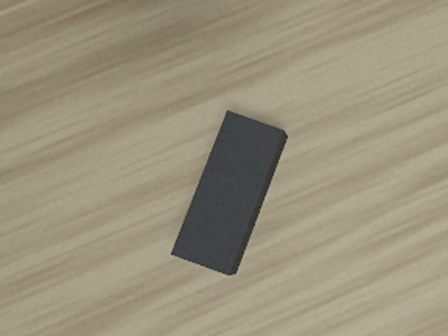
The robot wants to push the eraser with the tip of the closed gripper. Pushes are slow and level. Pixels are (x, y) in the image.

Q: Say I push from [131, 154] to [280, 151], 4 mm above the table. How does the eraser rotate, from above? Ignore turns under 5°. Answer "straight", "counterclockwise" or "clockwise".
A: clockwise
